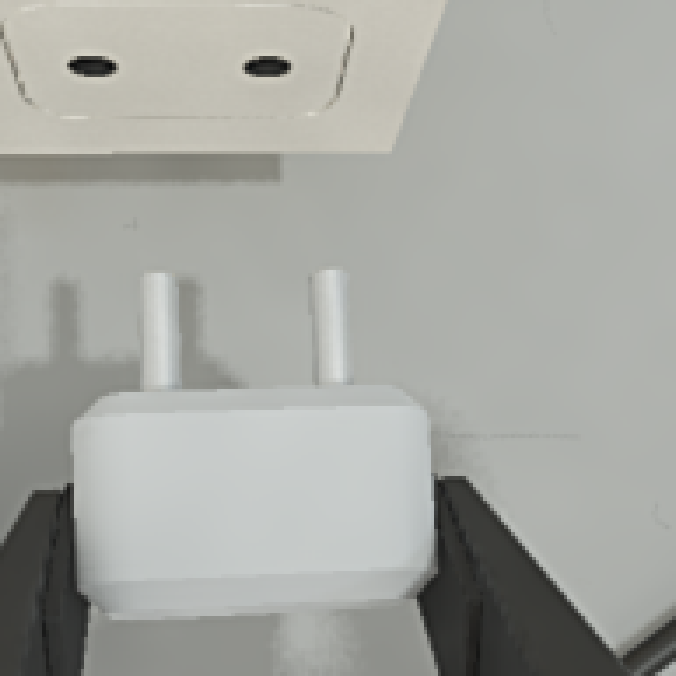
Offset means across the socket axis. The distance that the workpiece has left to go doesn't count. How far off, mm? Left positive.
-6.1 mm

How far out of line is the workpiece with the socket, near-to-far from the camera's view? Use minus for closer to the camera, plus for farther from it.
+4.2 mm
